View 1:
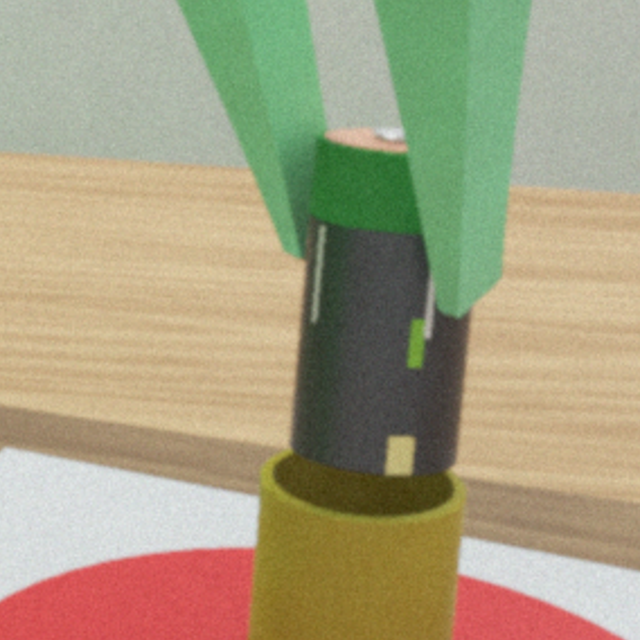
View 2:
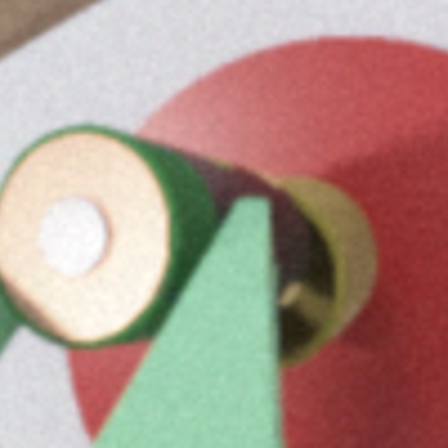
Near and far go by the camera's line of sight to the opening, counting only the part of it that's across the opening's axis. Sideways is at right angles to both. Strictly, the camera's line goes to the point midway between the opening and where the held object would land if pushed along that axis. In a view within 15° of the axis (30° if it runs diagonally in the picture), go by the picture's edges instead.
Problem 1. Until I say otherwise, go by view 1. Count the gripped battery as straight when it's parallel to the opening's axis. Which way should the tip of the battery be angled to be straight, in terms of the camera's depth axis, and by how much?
Away from the camera, 8°
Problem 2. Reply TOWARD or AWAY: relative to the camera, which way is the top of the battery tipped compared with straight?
AWAY
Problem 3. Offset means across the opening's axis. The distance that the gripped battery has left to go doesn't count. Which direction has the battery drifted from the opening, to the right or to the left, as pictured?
It has drifted to the right.
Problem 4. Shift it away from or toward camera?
Toward
